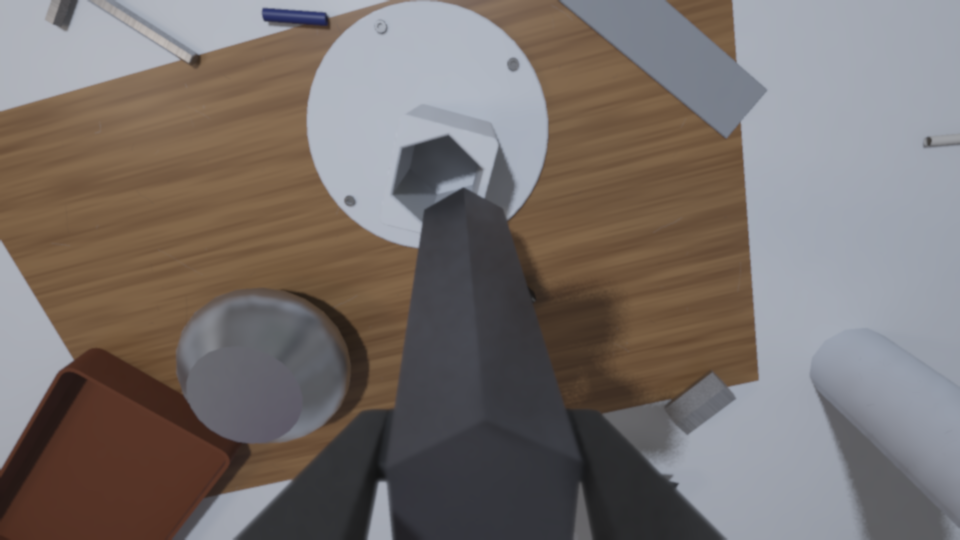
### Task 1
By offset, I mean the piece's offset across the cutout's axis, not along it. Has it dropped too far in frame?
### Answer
Yes
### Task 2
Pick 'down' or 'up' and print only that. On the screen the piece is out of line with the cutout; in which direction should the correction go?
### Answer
up
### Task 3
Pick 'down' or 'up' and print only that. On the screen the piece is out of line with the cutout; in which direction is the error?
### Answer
down
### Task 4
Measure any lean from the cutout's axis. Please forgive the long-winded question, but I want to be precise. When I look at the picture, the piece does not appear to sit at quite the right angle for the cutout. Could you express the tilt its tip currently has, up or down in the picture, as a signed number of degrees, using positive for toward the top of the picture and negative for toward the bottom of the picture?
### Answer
+3°
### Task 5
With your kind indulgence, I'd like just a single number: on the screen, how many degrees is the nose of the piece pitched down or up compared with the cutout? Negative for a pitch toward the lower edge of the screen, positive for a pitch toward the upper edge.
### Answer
+3°
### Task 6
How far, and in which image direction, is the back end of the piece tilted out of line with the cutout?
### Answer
3° to the right
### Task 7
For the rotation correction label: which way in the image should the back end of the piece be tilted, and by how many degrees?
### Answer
Left, 3°
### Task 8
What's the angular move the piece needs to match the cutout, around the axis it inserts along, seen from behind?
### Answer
15 degrees clockwise
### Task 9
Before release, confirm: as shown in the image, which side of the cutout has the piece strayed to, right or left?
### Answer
Right
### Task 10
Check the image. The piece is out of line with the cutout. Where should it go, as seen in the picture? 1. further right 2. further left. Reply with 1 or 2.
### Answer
2
